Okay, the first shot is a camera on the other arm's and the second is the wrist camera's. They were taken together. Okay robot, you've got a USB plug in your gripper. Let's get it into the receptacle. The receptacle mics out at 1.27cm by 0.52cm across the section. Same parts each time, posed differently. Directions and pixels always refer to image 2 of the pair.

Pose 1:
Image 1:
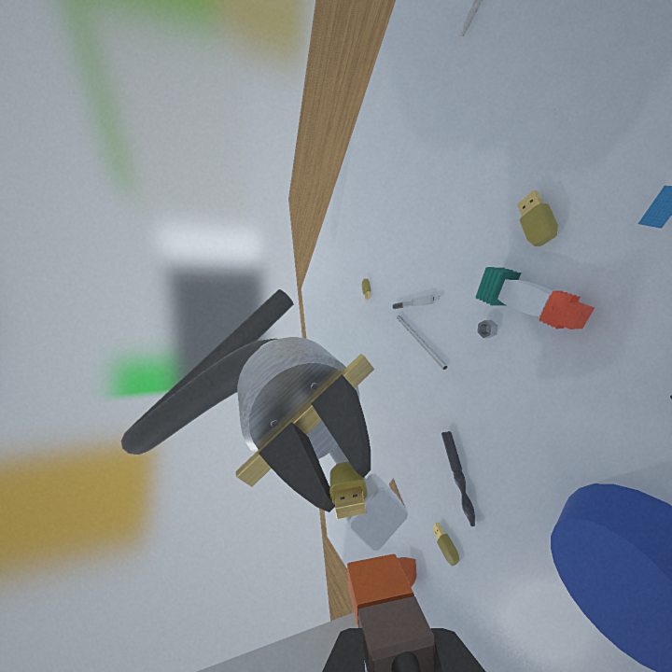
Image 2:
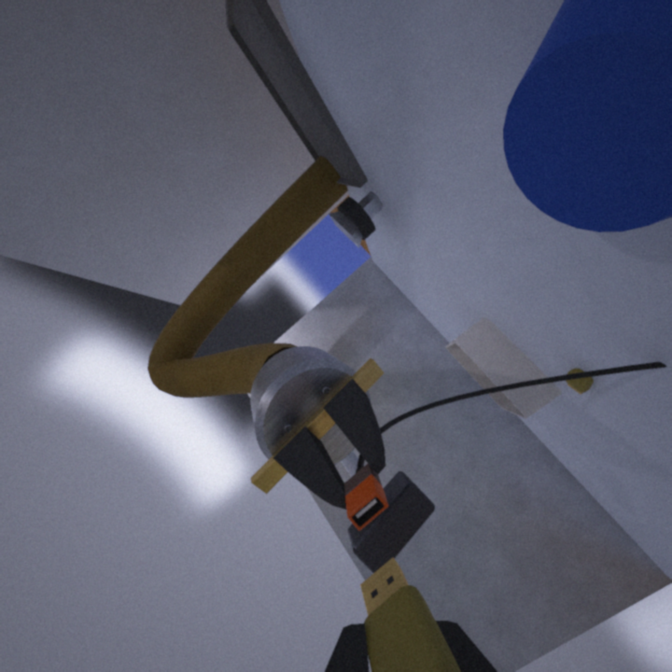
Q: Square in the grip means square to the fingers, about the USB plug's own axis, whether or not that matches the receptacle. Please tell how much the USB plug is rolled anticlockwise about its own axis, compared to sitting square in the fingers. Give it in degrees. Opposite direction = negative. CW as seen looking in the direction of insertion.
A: 32

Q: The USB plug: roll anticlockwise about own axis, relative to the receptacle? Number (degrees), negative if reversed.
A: -7

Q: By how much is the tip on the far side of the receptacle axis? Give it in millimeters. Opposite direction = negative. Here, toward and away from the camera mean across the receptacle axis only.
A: 1.7

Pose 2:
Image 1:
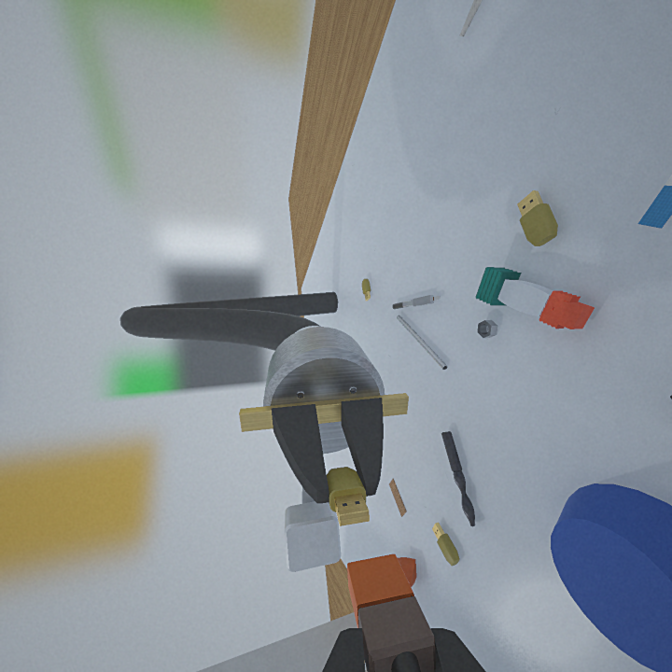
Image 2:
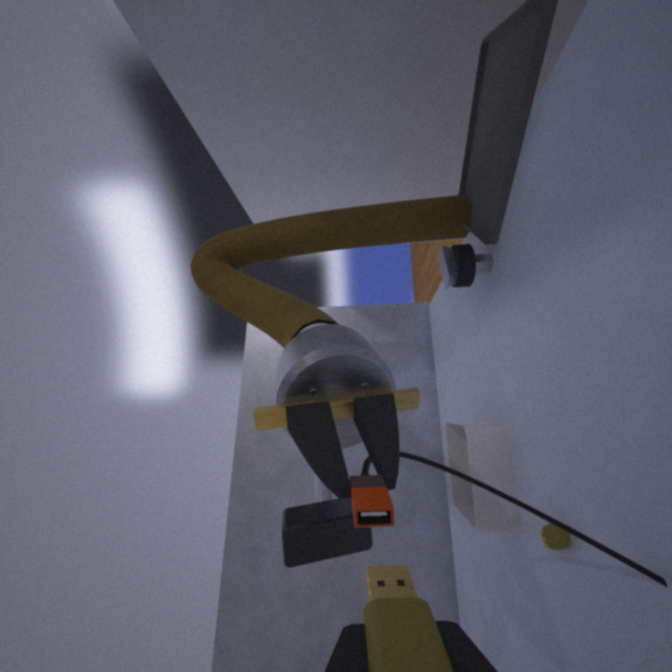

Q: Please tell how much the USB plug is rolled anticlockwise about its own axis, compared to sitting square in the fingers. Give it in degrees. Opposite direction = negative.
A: 0

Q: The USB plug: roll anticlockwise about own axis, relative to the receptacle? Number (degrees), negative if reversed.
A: 0

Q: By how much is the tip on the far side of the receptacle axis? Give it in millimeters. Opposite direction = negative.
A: 0.0
